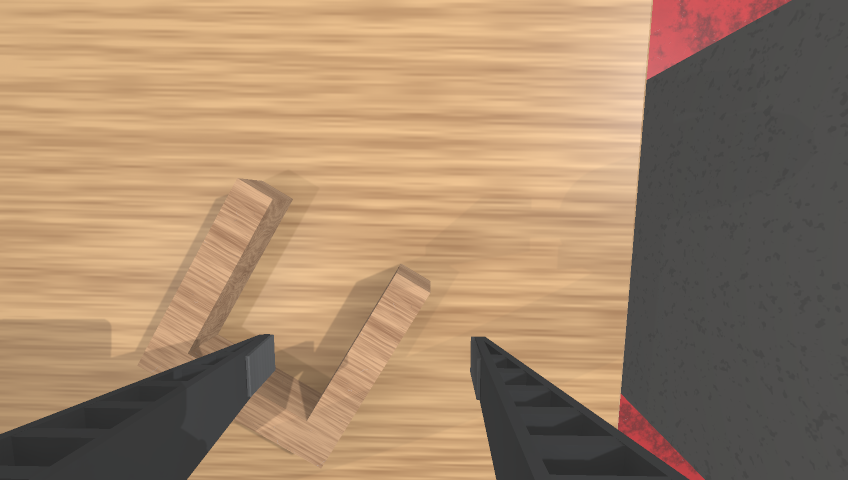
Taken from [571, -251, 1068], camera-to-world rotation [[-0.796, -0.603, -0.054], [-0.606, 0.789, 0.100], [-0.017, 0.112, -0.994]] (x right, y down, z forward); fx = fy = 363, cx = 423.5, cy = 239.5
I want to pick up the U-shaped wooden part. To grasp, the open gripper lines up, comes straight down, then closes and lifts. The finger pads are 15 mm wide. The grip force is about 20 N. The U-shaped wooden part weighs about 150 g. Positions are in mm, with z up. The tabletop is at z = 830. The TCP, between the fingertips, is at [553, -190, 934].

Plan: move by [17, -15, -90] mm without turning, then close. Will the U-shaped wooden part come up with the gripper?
No.
